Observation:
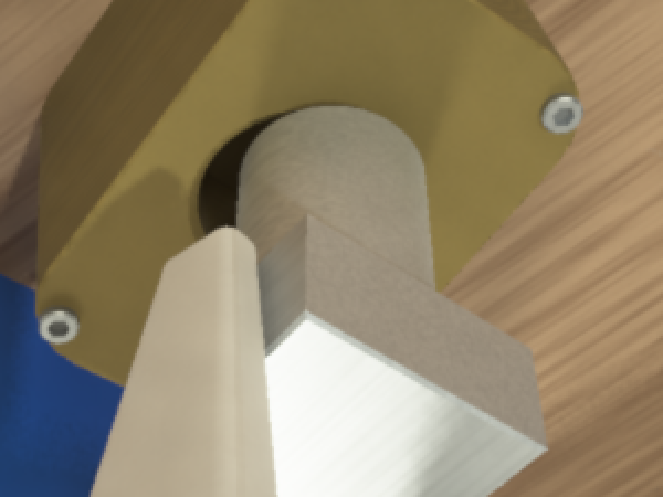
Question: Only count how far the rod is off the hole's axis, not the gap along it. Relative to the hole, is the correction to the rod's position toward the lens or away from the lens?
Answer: Away from the lens
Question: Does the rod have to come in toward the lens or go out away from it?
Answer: out
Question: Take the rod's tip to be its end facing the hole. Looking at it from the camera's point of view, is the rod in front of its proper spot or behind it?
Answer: front
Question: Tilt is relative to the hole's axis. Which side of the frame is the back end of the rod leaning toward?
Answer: Left
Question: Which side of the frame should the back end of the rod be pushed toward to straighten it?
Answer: Right
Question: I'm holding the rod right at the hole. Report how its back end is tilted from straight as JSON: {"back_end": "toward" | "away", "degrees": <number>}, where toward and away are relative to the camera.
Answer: {"back_end": "away", "degrees": 3}
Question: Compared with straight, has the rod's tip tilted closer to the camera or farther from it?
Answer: Closer to the camera.
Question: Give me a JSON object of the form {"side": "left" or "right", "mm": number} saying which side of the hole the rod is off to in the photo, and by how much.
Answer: {"side": "right", "mm": 5.4}
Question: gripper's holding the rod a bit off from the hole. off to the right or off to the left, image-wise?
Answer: to the right
